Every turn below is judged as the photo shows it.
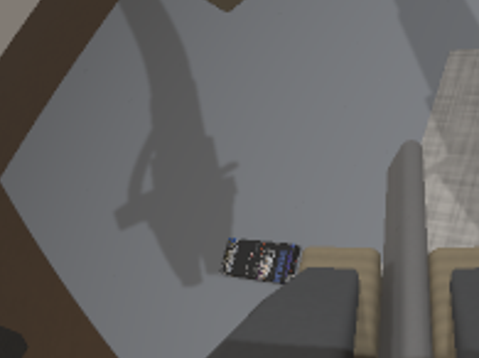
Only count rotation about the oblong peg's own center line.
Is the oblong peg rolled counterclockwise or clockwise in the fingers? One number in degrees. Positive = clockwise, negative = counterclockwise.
26
